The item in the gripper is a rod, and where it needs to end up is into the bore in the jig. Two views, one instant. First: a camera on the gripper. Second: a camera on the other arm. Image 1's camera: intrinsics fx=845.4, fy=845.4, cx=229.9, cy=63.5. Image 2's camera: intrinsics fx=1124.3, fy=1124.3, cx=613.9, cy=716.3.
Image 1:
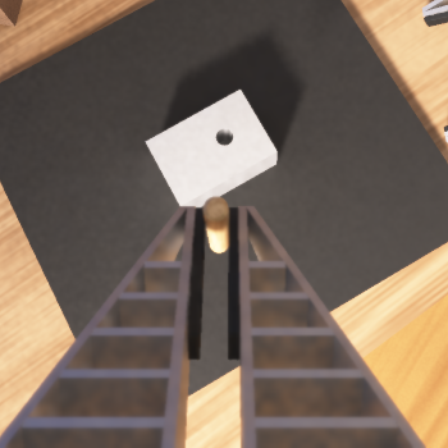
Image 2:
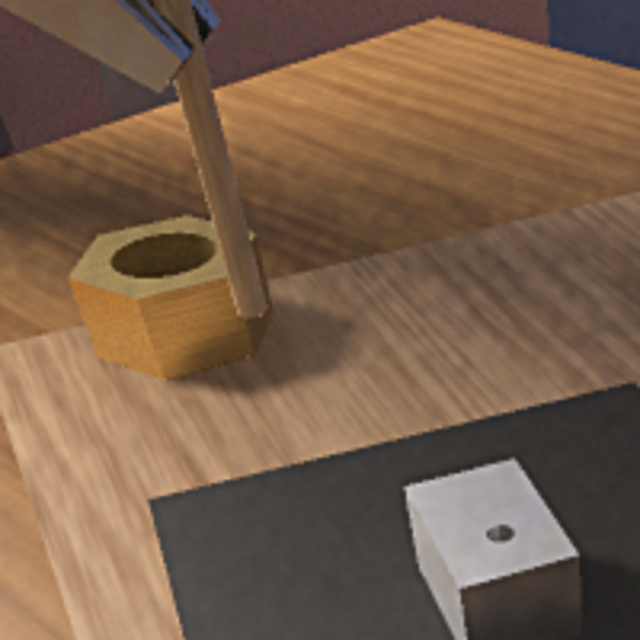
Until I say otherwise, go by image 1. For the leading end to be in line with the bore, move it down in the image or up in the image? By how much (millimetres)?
up, 33 mm

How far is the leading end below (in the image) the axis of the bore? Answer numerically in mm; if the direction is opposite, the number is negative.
33
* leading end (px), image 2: (253, 313)
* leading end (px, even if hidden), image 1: (219, 243)
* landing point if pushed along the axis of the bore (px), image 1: (226, 257)
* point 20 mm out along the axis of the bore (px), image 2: (489, 429)
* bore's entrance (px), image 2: (500, 533)

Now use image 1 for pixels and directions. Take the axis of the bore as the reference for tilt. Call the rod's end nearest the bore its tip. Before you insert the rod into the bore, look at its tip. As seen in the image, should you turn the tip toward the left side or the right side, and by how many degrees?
The right side, 2 degrees
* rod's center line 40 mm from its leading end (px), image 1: (216, 216)
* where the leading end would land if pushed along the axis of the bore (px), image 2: (308, 526)
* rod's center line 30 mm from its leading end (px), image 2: (195, 91)
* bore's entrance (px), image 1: (224, 137)
